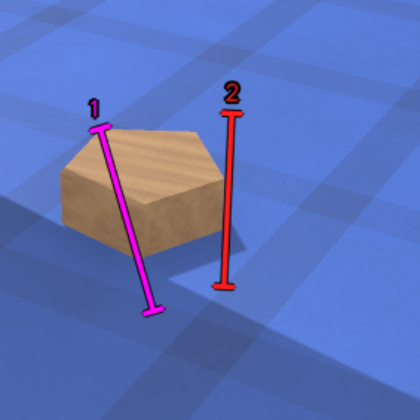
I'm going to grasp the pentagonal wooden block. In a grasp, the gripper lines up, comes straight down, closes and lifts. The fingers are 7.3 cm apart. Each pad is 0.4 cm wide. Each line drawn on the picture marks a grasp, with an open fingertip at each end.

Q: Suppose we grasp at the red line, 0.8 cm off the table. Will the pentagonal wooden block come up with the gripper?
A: No
